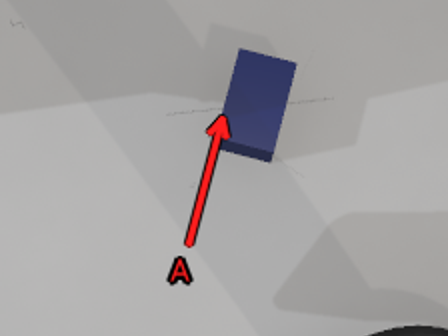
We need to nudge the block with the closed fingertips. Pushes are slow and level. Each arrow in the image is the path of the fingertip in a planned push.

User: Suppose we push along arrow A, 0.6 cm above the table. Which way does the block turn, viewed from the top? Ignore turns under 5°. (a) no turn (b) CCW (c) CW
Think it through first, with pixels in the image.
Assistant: The push goes from [189, 243] to [222, 119].
In the image, it goes mostly up.
The center of mass is at [255, 106].
The push's line passes left of the center of mass.
Pushing up, left of the center of mass, turns it clockwise.
Answer: c
